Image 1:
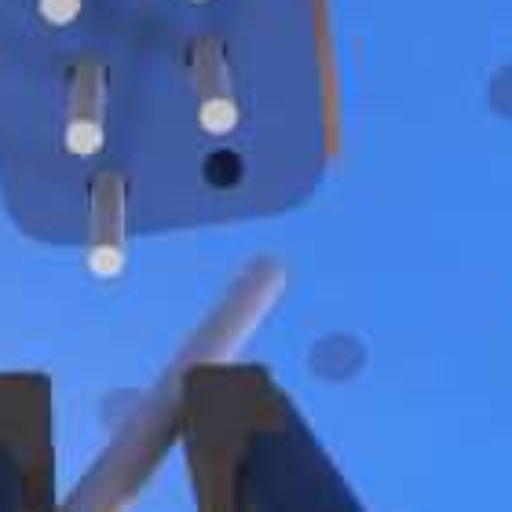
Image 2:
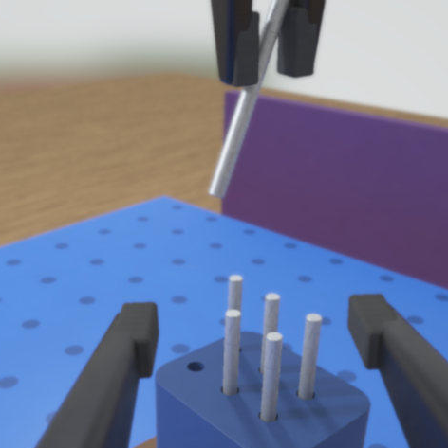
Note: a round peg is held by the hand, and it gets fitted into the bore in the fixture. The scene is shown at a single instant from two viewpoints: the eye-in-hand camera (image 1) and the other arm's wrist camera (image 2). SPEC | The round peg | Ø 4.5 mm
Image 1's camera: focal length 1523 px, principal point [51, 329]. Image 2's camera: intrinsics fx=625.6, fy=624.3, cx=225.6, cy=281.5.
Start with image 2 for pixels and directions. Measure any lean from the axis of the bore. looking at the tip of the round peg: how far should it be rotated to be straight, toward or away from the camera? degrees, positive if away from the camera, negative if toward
+12°
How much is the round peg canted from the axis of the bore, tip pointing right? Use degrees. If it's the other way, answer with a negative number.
-17
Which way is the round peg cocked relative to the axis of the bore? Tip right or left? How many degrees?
left, 17°
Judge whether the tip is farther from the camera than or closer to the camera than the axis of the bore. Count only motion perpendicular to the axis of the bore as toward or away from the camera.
closer
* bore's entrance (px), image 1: [223, 169]
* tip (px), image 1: [264, 275]
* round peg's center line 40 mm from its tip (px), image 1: [128, 462]
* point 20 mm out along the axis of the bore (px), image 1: [232, 220]
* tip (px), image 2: [215, 195]
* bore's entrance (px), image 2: [195, 366]
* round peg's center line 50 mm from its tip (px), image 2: [277, 9]
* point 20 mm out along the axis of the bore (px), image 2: [196, 313]
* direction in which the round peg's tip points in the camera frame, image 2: [-0.32, 0.92, 0.23]
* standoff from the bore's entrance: 62.0 mm
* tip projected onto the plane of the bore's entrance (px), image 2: [211, 382]
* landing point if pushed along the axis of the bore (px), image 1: [227, 101]
